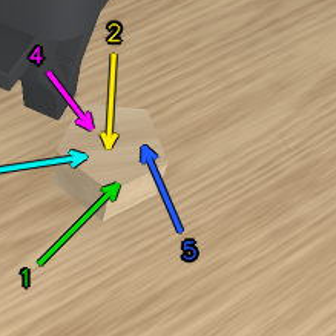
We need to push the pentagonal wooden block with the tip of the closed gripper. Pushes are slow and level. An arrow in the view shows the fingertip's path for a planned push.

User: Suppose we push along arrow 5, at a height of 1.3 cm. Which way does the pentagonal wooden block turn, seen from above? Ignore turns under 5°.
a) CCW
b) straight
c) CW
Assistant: a
